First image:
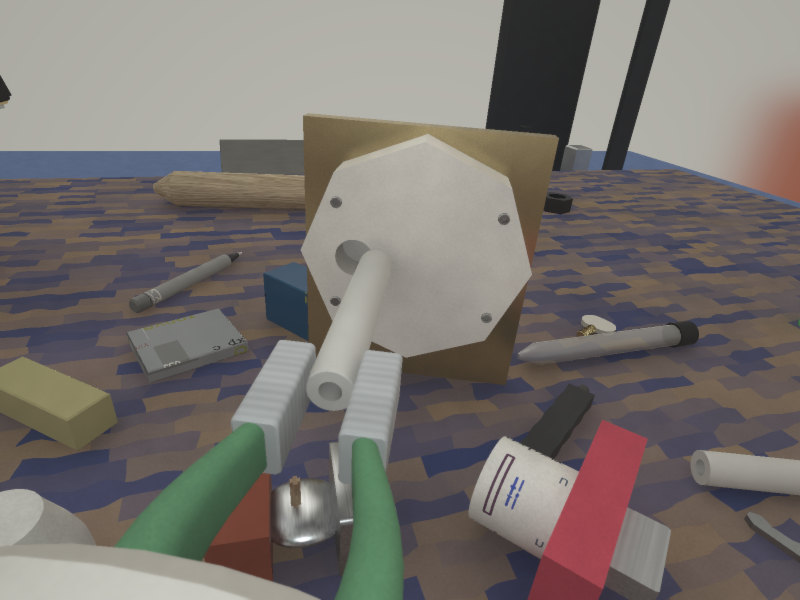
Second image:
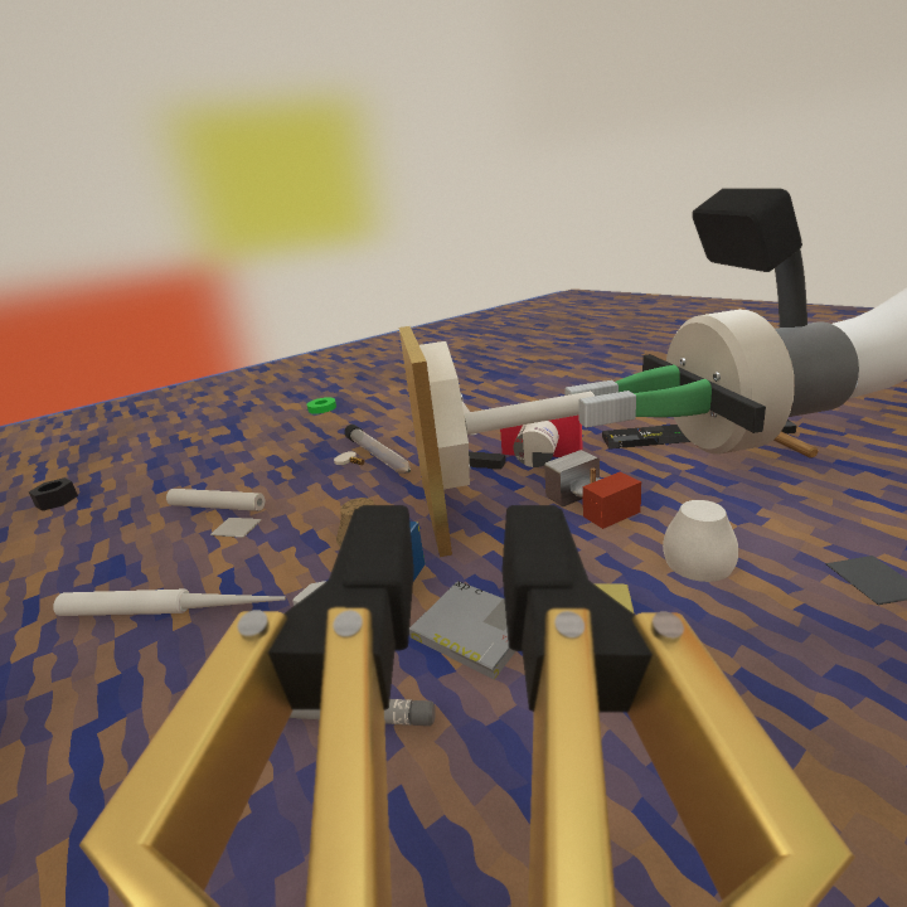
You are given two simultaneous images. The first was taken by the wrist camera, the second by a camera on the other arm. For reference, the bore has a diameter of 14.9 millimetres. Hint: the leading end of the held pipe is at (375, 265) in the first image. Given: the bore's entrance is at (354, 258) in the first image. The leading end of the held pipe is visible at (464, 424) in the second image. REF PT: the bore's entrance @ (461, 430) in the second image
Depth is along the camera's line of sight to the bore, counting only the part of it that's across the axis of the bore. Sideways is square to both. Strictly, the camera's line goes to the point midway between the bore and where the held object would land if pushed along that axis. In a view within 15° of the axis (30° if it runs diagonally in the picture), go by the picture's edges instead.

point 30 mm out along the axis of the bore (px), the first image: (336, 293)
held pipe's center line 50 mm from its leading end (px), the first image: (350, 334)
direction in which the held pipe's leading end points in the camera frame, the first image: [0.10, -0.46, 0.88]
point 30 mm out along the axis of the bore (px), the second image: (514, 421)
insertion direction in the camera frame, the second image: [-0.98, 0.16, -0.09]
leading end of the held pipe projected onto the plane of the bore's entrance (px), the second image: (458, 425)
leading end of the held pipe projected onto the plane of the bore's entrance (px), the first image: (377, 261)

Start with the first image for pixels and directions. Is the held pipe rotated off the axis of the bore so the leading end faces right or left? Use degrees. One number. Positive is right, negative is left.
-0.3

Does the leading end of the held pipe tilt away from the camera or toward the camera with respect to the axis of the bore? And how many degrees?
away, 0.7°

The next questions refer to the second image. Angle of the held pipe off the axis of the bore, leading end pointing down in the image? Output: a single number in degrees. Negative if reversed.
0.7
